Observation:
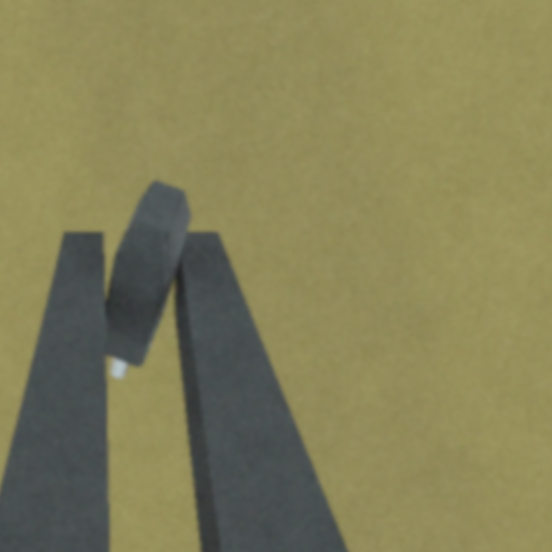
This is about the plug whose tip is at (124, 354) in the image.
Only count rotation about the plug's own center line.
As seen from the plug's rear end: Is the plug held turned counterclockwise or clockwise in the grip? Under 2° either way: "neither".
Clockwise

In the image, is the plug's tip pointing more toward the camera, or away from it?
Away
